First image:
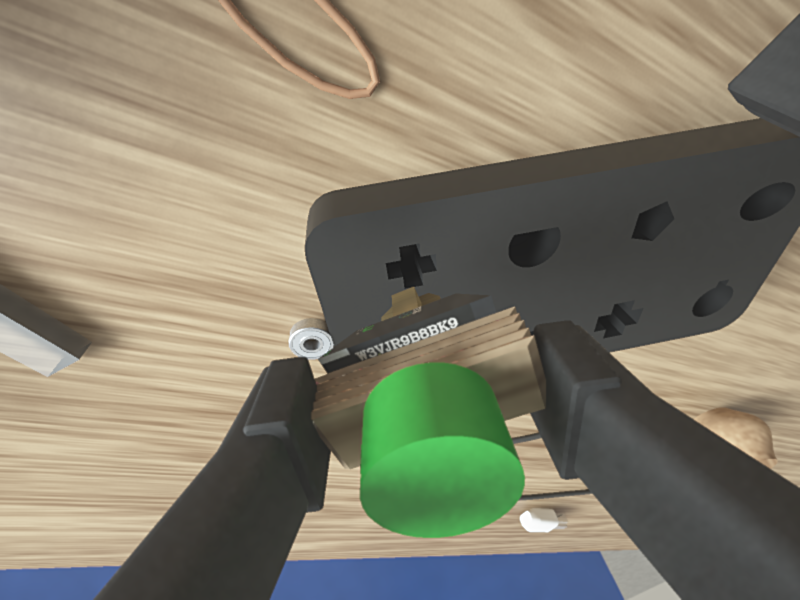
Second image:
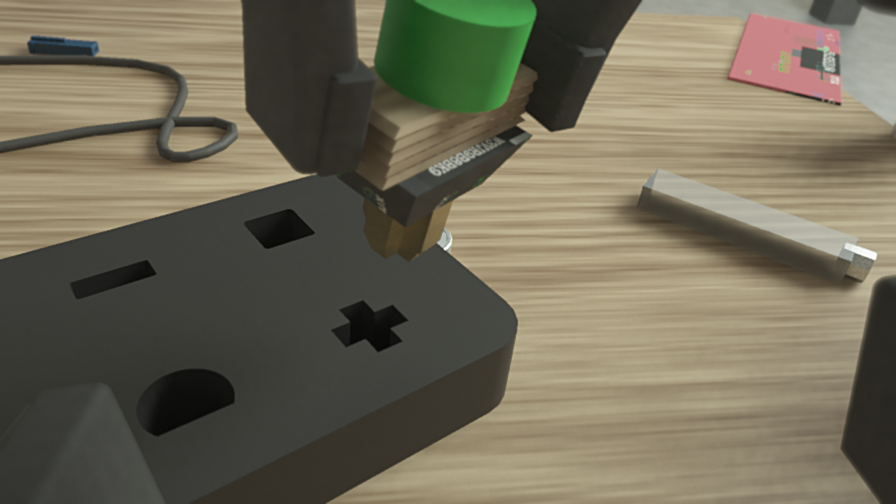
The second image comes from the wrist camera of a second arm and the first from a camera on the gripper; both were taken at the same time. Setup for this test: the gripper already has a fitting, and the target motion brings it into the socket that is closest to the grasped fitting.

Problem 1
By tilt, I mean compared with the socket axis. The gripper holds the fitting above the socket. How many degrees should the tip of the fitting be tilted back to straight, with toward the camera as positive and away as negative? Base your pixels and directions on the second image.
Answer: +5°

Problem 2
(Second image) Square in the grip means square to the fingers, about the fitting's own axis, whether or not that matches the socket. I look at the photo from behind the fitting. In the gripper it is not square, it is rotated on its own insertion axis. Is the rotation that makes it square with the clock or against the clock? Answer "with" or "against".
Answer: with

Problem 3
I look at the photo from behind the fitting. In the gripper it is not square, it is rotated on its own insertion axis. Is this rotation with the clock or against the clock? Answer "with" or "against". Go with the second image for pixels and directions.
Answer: against
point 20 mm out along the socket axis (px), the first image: x=425, y=307

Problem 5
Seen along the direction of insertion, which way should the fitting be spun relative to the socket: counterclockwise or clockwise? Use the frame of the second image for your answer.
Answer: It should be spun clockwise.
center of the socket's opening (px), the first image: x=411, y=267
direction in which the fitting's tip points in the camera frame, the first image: [-0.05, -0.49, 0.87]

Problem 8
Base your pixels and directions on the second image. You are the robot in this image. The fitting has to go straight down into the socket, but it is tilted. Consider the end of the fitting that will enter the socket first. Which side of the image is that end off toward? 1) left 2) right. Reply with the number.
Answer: 1

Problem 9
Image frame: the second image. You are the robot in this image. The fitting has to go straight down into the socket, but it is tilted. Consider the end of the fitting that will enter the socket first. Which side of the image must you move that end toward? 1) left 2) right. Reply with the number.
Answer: 2
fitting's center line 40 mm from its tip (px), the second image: x=447, y=56
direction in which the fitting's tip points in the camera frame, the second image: [-0.25, 0.74, 0.63]
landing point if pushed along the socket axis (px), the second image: x=391, y=326
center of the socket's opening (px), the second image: x=370, y=325
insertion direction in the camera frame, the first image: [-0.15, -0.61, 0.78]
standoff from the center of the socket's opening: 22 mm

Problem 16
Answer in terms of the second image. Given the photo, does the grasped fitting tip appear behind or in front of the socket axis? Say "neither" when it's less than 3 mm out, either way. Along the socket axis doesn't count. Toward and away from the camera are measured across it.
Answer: neither

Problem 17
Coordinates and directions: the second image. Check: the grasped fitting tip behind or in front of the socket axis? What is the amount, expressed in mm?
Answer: 0 mm
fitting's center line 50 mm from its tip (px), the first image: x=441, y=487
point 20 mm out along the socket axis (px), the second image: x=372, y=249
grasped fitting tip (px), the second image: x=395, y=243
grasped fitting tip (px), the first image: x=412, y=305
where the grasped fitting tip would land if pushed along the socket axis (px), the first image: x=399, y=261

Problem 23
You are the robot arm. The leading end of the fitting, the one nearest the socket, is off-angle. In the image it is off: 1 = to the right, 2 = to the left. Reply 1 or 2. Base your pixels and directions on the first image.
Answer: 1

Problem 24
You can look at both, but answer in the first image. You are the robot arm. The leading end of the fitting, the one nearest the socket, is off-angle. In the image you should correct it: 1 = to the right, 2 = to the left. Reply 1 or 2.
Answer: 2

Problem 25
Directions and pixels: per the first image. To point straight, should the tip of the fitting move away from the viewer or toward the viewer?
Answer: toward

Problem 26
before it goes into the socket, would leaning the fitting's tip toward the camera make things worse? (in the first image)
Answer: no
